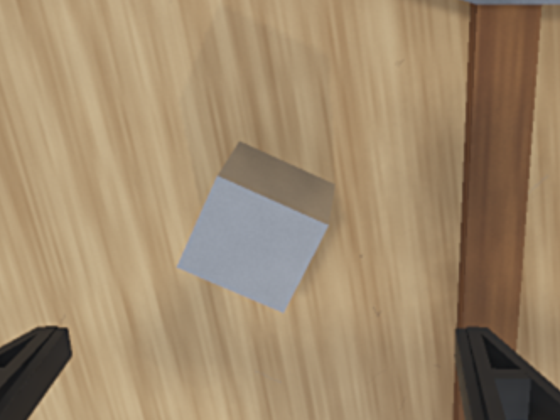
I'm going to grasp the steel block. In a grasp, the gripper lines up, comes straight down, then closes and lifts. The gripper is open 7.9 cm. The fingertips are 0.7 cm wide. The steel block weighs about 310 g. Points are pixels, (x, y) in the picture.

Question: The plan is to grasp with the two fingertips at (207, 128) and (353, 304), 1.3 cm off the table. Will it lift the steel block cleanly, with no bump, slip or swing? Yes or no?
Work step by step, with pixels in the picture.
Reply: Way in: clear.
The fingers overlap it by 1.9 cm from their tips.
Width at the pads: 4.1 cm
Once gripped, the pads press on it about 10° from head-on.
Weight: about 310 g
Center of mass: (260, 223), 0.7 cm horizontally from the middle of where it's gripped
The pads can hold that.
Answer: Yes
